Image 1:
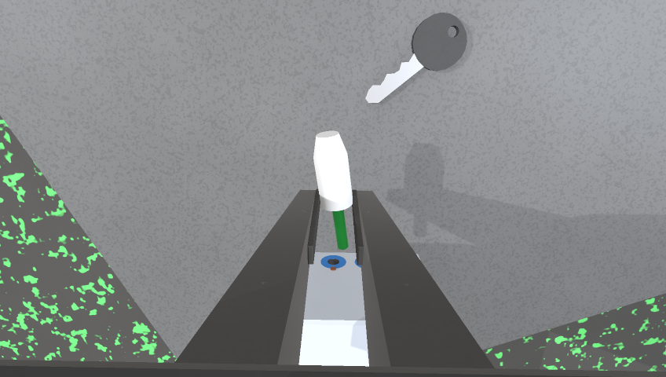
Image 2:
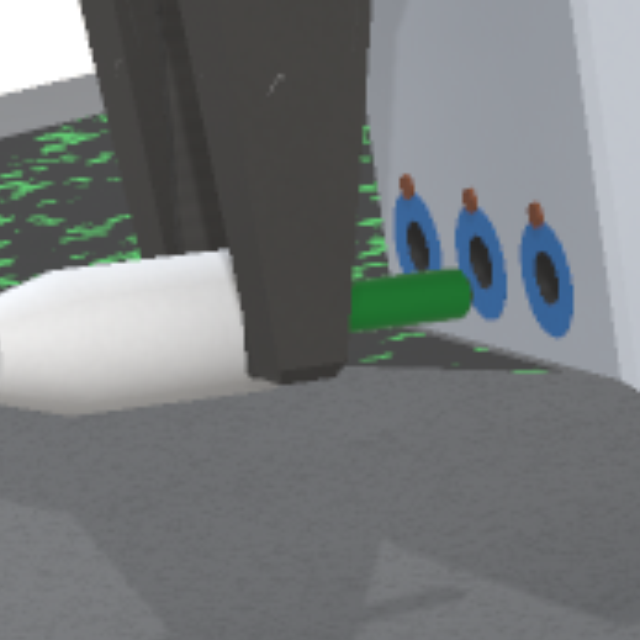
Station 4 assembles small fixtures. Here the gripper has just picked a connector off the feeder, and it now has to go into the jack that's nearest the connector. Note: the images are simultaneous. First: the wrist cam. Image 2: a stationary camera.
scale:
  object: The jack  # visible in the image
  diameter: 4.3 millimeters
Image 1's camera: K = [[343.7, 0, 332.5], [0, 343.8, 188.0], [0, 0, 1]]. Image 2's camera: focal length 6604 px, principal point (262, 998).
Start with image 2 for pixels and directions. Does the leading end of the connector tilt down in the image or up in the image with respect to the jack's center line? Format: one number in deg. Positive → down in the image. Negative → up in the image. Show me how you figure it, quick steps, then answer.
Leading end at (463, 292)
30 mm back along its center line: (122, 335)
If it were straight, that would be at (103, 371)
The difference has a component of 31.0 px up in the image
At about 13.39 px/mm, that's 31.0 / 13.39 = 2.3 mm
Its tail end leans asin(2.3 / 30) = 4° that way, so its leading end points down in the image
Answer: 4

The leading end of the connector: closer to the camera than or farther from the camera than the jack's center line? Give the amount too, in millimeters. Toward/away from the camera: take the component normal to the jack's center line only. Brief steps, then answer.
Image 2: leading end at (463, 292), jack at (547, 278)
Image 1: leading end at (343, 247), jack at (333, 261)
Let g be the gap along the axis, d the offset away from image 2's camera, and s the offset downward in image 2
s ≈ -0.3 mm
In image 2 it looks 6.5 mm out along the axis: 0.92 g + 0.39 d = 6.5
In image 1 it looks 3.5 mm across the axis (right is positive): 0.98 d - 0.18 s = 3.5
Solving: g = 5.6 mm, d = 3.5 mm
Answer: Farther, 3.5 mm

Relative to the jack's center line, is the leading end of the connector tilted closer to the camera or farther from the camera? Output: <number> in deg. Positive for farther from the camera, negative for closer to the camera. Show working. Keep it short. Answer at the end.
If it were straight, the connector would be seen about 68° from end-on
It's seen about 59° from end-on
Its tail end leans 68 - 59 = 9° closer to the camera, so its leading end points farther from the camera
Answer: 9
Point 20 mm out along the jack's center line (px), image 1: (333, 210)
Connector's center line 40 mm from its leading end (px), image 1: (328, 140)
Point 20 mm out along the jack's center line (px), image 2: (309, 330)
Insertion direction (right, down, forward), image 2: [0.91, -0.23, 0.33]
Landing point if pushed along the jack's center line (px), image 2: (528, 278)
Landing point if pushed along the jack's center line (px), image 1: (342, 261)
